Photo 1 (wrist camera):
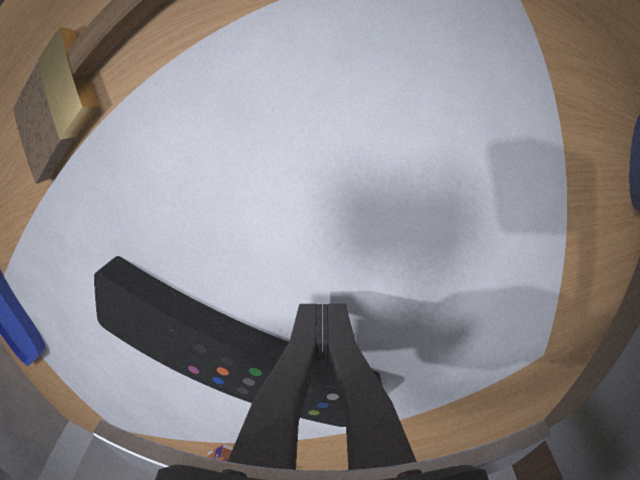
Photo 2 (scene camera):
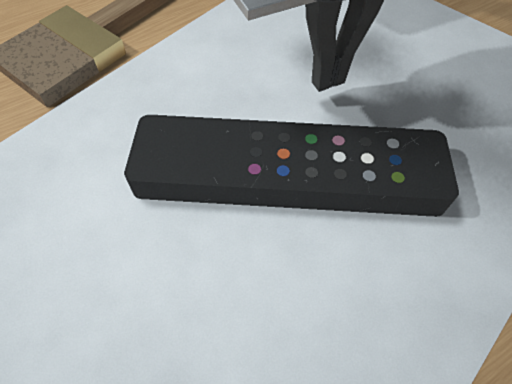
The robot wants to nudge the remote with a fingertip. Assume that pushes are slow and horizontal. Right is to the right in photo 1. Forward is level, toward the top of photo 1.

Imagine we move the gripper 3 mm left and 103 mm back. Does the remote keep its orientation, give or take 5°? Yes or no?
No

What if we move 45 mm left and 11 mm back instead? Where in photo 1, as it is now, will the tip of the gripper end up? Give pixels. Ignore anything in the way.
(229, 326)

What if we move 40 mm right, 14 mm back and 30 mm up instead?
(419, 381)
